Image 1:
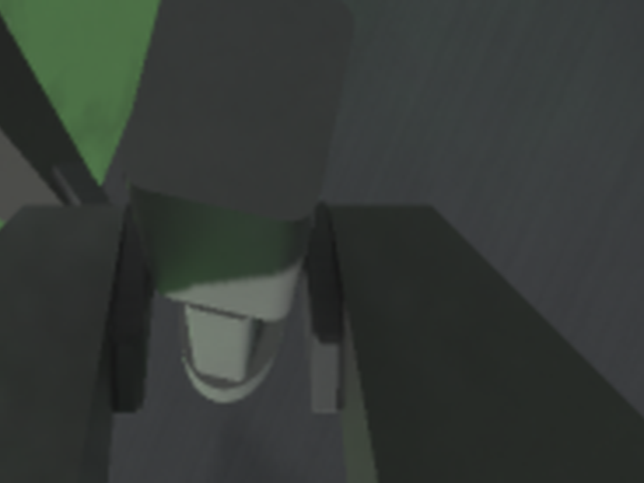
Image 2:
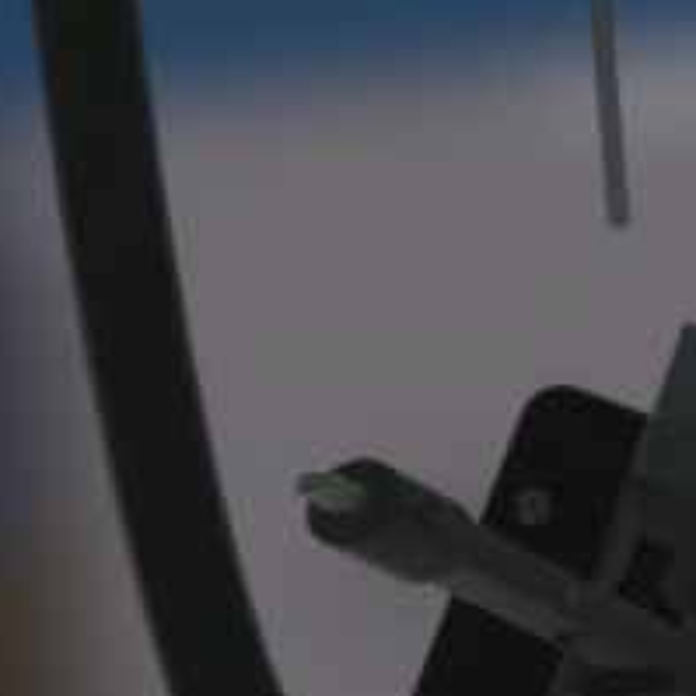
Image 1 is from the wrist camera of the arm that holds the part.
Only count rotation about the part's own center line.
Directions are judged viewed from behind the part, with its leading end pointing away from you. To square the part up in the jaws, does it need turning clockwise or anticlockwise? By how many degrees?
anticlockwise, 13 degrees
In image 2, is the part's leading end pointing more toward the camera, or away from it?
toward
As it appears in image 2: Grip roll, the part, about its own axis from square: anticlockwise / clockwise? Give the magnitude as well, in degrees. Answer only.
anticlockwise, 13 degrees
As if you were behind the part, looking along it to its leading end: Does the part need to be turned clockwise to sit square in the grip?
no
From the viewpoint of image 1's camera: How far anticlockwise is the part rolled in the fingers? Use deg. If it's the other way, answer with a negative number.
-13
